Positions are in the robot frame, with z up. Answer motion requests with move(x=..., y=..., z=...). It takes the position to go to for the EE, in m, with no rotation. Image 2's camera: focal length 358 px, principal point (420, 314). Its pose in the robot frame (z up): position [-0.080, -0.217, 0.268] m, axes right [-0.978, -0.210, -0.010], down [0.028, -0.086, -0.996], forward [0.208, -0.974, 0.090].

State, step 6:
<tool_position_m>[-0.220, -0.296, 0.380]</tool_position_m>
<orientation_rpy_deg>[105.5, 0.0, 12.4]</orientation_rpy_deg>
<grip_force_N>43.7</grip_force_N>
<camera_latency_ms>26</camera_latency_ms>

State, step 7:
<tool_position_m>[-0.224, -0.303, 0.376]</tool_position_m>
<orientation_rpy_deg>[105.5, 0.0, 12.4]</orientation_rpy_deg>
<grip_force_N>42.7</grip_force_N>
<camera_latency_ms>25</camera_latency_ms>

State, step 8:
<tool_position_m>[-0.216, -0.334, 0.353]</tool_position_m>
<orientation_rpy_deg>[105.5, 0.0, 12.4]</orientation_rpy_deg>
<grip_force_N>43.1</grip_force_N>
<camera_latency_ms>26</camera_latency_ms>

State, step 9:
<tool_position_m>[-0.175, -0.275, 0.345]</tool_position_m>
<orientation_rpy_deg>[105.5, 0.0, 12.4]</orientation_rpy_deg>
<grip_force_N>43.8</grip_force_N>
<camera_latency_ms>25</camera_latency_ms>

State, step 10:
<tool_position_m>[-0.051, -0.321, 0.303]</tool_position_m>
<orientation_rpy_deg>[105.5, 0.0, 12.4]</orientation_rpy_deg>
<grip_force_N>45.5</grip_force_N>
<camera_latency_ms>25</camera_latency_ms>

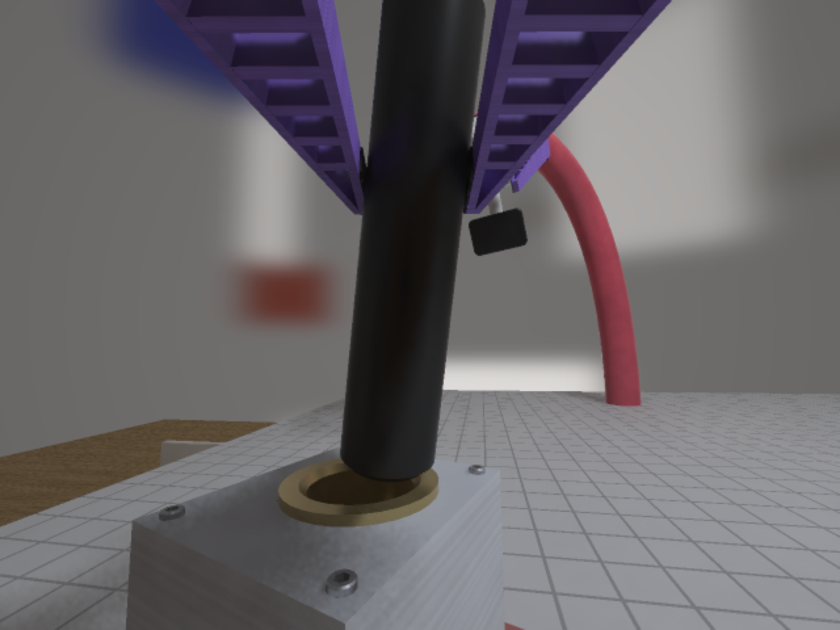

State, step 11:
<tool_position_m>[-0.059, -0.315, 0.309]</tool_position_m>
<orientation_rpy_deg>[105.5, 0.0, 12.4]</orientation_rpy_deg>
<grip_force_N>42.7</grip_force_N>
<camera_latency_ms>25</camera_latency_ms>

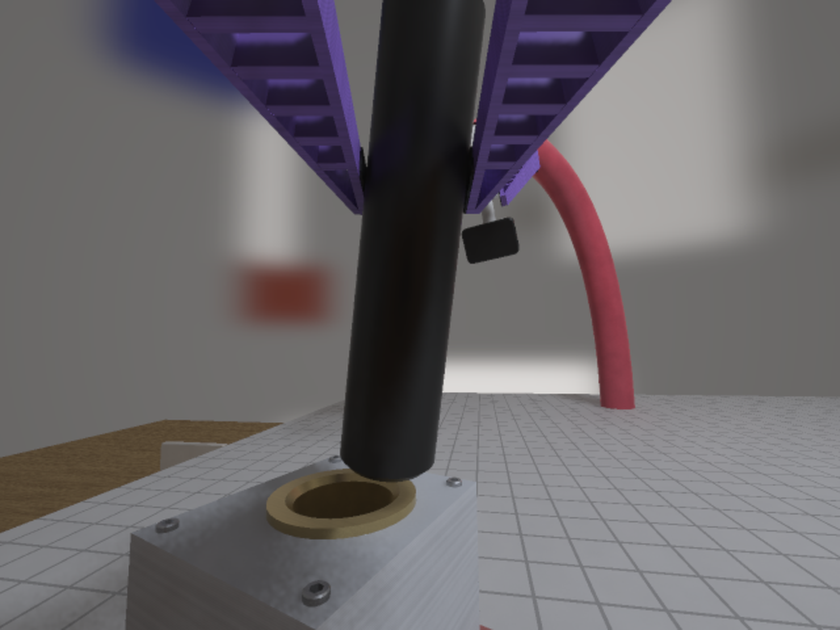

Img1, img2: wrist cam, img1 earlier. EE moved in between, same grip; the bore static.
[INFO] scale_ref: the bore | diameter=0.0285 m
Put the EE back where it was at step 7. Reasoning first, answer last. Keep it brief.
Now at [-0.059, -0.315, 0.309]
Move by [-0.165, 0.012, 0.067]
x: -0.059 - 0.165 = -0.224
y: -0.315 + 0.012 = -0.303
z: 0.309 + 0.067 = 0.376
Answer: move(x=-0.224, y=-0.303, z=0.376)
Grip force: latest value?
42.7 N
